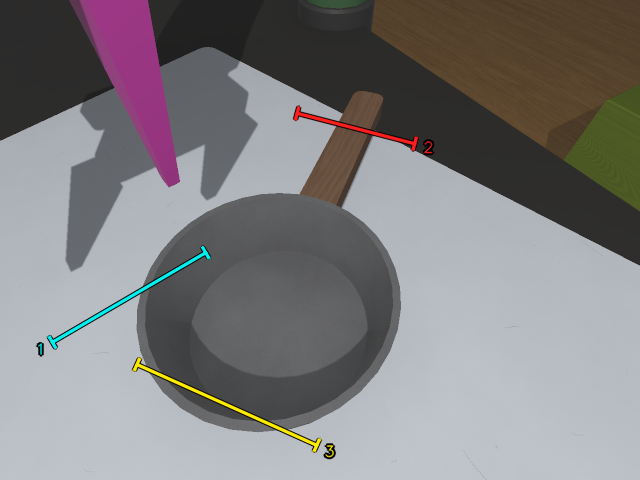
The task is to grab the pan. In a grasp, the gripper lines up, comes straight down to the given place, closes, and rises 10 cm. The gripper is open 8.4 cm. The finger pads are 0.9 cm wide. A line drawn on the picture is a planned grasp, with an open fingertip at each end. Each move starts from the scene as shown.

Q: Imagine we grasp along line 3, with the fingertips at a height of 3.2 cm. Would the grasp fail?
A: Yes

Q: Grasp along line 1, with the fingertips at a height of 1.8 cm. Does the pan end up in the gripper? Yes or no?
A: No

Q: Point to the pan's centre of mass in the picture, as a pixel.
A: [284, 297]
